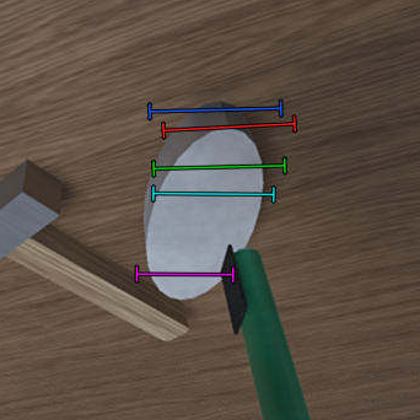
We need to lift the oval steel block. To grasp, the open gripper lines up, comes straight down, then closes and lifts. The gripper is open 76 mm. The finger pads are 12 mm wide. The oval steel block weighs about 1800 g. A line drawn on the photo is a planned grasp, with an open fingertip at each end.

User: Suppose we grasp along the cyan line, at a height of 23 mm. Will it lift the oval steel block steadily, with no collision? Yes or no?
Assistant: No
